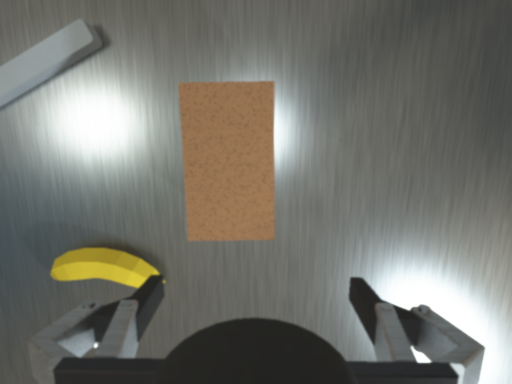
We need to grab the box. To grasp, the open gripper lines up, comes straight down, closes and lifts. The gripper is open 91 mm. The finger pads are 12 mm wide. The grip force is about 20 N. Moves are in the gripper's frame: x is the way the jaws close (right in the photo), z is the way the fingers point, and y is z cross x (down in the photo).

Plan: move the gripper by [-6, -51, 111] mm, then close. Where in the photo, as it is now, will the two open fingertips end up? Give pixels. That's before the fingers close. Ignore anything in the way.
[194, 157] and [307, 159]

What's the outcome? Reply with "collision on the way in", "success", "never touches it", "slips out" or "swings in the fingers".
collision on the way in

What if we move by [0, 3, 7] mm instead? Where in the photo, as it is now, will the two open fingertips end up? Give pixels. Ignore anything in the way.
[168, 284] and [344, 286]

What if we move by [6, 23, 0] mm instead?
[178, 326] and [357, 329]

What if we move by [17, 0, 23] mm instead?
[206, 265] and [368, 267]

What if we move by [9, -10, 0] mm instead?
[181, 267] and [369, 269]

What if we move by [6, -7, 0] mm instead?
[175, 273] and [363, 275]

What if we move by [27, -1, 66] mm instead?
[230, 237] and [360, 238]

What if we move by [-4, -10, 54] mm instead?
[180, 229] and [319, 231]
